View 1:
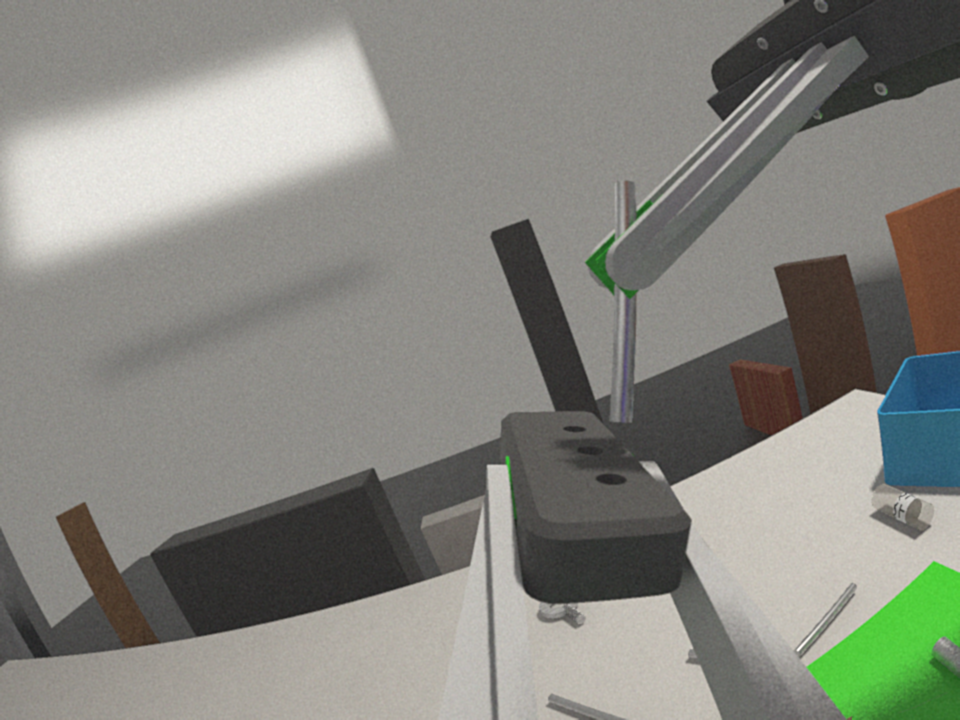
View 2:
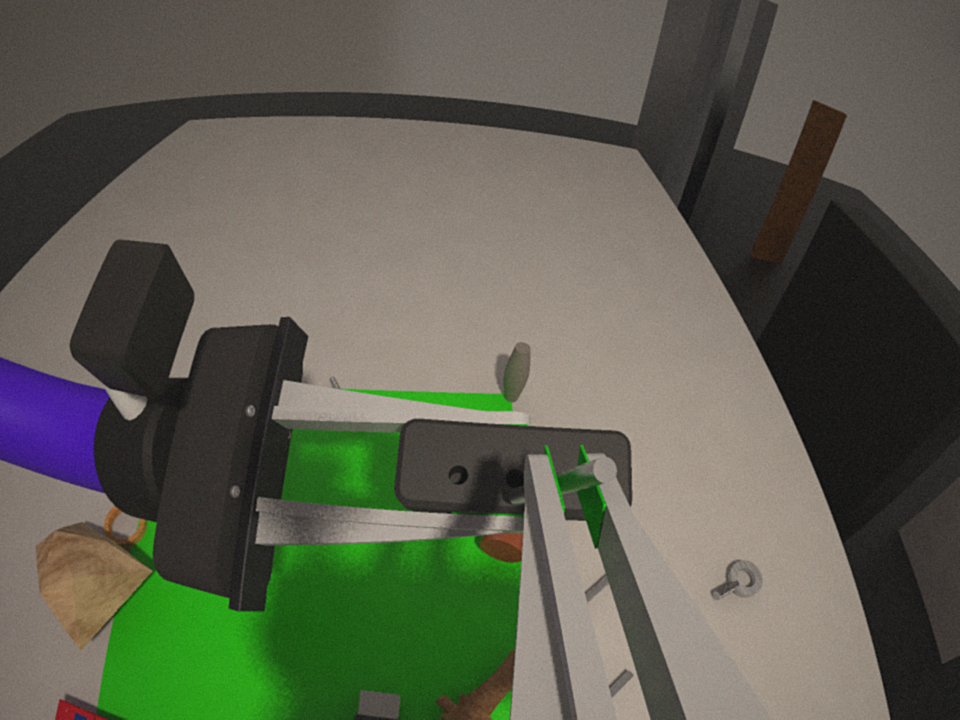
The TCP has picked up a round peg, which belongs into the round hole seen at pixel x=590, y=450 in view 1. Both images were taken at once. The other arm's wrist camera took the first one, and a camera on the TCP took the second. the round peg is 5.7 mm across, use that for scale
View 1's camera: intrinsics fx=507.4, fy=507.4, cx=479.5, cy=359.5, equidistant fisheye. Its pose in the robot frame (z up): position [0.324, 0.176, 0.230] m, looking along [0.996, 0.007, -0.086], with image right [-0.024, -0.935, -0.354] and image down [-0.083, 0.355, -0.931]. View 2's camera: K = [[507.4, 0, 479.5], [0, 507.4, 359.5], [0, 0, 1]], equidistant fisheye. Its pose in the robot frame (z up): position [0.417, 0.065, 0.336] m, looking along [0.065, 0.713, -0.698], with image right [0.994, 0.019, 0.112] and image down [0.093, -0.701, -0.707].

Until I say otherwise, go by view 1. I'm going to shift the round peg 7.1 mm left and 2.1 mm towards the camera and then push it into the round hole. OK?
No. Tilt the round peg's rear end 12.1 degrees towards the camera, pivoting on its tip. Then make that move, and slide it straight in.
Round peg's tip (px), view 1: [620, 421]
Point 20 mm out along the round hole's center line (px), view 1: [594, 371]
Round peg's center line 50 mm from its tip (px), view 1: [625, 227]
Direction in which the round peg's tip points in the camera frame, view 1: [-0.06, 1.00, -0.06]
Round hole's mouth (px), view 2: [515, 478]
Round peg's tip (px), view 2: [517, 496]
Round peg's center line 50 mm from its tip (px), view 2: [581, 477]
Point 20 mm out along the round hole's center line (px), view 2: [522, 466]
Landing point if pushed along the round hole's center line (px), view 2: [514, 499]
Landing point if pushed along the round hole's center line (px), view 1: [618, 449]
